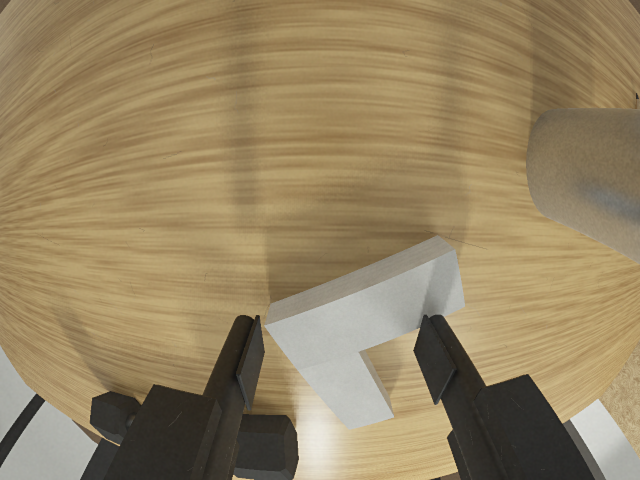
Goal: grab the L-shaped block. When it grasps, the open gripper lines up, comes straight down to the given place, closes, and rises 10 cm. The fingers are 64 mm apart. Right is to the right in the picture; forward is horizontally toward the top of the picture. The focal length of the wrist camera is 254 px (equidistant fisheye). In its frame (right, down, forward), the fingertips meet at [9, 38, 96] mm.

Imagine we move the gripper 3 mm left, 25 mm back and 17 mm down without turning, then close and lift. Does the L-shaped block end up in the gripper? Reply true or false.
true
